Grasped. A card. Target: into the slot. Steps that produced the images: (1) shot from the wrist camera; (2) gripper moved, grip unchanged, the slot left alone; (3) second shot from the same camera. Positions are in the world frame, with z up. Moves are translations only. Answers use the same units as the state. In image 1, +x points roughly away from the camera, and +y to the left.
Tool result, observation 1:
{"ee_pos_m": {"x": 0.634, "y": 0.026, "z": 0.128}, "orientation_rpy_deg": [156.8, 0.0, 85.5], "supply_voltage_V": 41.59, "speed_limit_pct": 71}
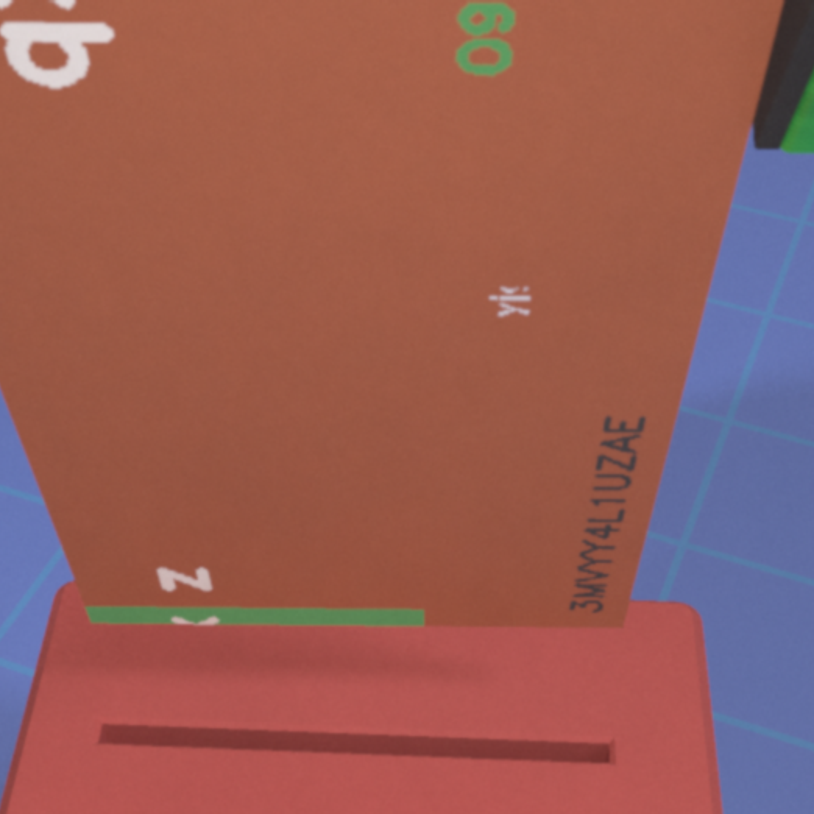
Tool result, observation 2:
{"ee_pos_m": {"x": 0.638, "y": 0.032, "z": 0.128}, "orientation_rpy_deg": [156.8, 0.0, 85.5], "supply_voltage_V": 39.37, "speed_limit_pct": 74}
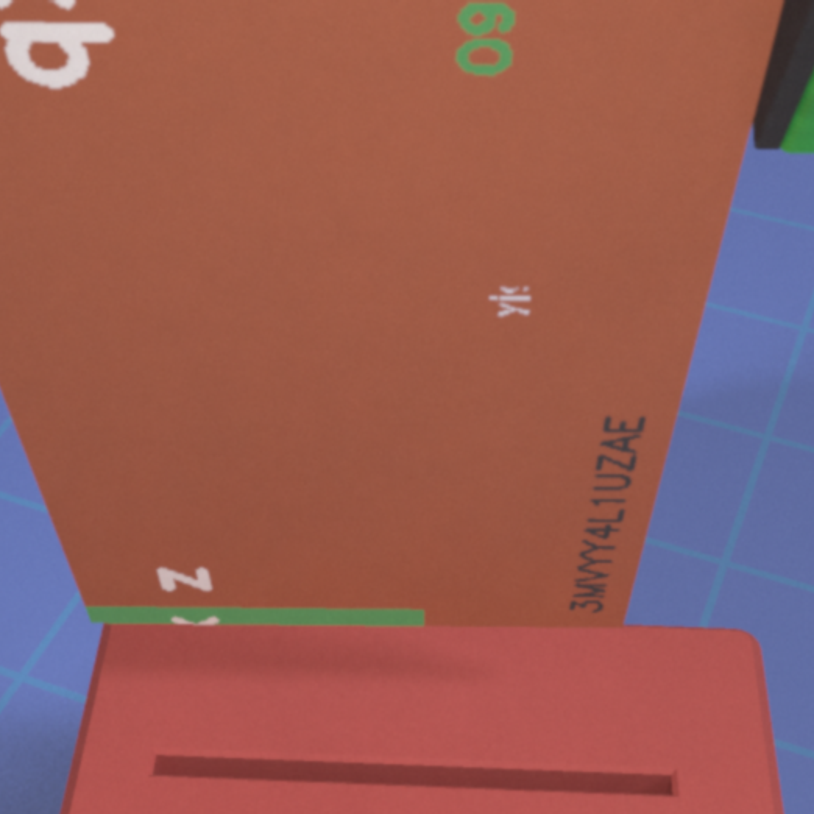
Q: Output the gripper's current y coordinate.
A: 0.032
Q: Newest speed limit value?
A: 74%
